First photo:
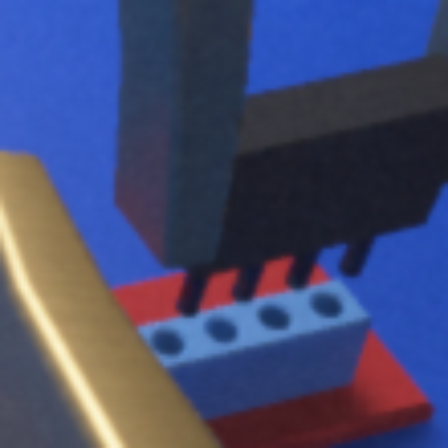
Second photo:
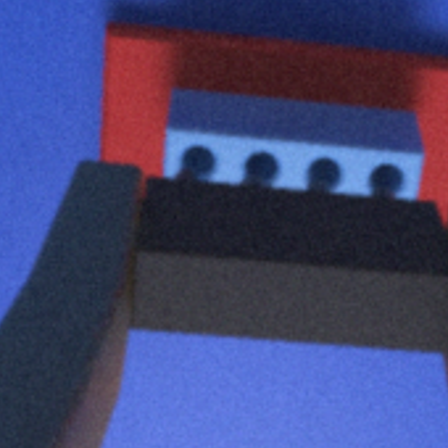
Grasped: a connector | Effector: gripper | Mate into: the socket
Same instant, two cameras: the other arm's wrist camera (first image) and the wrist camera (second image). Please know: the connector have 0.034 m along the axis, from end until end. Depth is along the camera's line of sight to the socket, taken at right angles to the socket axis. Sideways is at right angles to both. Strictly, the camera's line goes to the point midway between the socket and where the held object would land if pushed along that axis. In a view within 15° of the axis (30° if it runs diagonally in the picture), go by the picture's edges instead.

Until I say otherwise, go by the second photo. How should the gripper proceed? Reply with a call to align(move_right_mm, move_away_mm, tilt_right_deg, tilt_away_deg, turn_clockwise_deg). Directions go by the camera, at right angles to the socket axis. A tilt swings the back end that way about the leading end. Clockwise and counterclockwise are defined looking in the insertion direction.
align(1.1, 0.7, -1, 6, 0)
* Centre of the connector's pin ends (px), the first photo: (269, 288)
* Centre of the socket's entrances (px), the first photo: (249, 323)
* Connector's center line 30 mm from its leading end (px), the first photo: (330, 127)
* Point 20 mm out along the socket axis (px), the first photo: (279, 212)
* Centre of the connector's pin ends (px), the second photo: (284, 189)
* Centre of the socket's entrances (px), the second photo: (293, 171)
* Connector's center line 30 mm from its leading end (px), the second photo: (294, 287)
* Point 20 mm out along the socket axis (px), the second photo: (296, 246)
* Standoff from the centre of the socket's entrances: 7 mm
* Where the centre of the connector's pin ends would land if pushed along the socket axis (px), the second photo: (284, 166)
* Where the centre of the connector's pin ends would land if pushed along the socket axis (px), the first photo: (259, 324)
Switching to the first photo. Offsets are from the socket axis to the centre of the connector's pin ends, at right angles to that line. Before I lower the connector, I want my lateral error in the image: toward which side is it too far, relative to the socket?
The right.
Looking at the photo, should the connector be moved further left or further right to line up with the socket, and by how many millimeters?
Further left, 1 mm
